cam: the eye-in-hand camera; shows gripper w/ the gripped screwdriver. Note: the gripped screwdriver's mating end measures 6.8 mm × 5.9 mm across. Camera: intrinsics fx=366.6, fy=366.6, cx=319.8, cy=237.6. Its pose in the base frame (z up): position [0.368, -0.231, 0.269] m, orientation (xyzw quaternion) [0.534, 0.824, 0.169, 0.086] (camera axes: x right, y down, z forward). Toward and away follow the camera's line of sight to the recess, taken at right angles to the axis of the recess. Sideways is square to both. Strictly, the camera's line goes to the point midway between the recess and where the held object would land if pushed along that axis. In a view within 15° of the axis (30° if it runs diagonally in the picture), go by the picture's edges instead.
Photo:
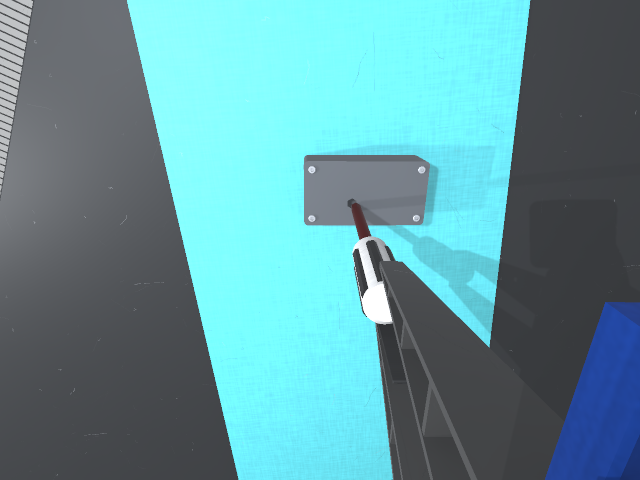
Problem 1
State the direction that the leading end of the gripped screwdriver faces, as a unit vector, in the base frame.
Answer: [-0.01, 0.04, -1.00]
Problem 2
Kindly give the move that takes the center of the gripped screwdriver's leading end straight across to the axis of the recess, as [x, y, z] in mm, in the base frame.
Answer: [-0.9, -3.0, 0.0]
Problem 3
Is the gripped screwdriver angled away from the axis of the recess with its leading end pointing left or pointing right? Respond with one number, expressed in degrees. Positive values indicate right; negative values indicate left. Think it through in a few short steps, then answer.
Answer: Leading end at [355, 207]
50 mm back along its center line: [363, 232]
If it were straight, that would be at [367, 233]
The difference has a component of 2.8 px left
At about 1.8 px/mm, that's 2.8 / 1.8 = 1.6 mm
Its rear end leans asin(1.6 / 50) = 2° that way, so its leading end points right
Answer: +2
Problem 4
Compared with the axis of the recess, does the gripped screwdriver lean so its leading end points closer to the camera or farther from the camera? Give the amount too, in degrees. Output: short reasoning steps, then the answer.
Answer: Leading end at [355, 207]
50 mm back along its center line: [363, 232]
If it were straight, that would be at [367, 233]
The difference has a component of 2.2 px closer to the camera
At about 1.64 px/mm, that's 2.2 / 1.64 = 1.3 mm
Its rear end leans asin(1.3 / 50) = 1° that way, so its leading end points farther from the camera
Answer: farther, 1°
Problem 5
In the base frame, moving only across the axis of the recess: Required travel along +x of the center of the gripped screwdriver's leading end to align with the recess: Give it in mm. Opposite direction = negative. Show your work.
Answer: Move right ≈ -1.3 mm, along [-0.75, 0.66, 0.00]
Move farther from the camera ≈ -2.9 mm, along [0.66, 0.75, 0.00]
x: -1.3 × -0.75 + -2.9 × 0.66 = -0.9 mm
Answer: -0.9
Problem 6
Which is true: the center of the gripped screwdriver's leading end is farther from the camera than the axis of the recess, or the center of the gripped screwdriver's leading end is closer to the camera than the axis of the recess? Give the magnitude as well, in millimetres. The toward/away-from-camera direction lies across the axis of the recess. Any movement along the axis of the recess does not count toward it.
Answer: farther, 2.9 mm
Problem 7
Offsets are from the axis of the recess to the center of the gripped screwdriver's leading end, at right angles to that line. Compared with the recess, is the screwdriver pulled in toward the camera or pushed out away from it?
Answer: Pushed out
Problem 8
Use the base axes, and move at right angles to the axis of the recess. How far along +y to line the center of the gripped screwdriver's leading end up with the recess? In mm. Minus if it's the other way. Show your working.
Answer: Move right ≈ -1.3 mm, along [-0.75, 0.66, 0.00]
Move farther from the camera ≈ -2.9 mm, along [0.66, 0.75, 0.00]
y: -1.3 × 0.66 + -2.9 × 0.75 = -3.0 mm
Answer: -3.0
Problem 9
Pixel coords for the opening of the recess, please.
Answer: [351, 203]
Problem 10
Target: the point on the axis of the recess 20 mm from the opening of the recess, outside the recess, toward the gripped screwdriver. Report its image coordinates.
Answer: [355, 212]
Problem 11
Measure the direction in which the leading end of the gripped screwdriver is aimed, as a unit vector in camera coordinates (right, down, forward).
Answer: [0.00, -0.36, 0.93]
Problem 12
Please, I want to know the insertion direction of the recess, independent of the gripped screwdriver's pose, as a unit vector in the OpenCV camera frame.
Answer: [-0.04, -0.37, 0.93]
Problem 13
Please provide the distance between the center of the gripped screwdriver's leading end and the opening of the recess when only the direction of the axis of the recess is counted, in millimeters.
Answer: 1.7 mm
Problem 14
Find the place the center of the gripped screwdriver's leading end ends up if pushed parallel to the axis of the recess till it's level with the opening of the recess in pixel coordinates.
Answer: [355, 206]
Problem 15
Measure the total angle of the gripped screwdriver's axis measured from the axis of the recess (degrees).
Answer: 2°
